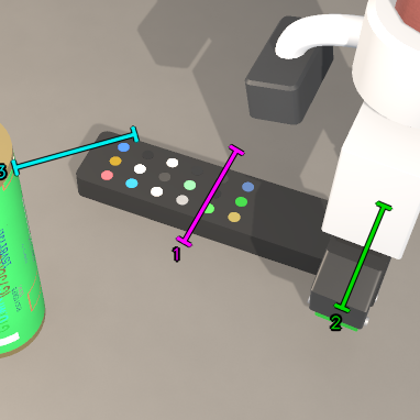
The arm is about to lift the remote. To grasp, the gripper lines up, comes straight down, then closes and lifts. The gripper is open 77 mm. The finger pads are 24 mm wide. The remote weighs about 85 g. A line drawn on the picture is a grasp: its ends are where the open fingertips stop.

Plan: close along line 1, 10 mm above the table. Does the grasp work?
Yes
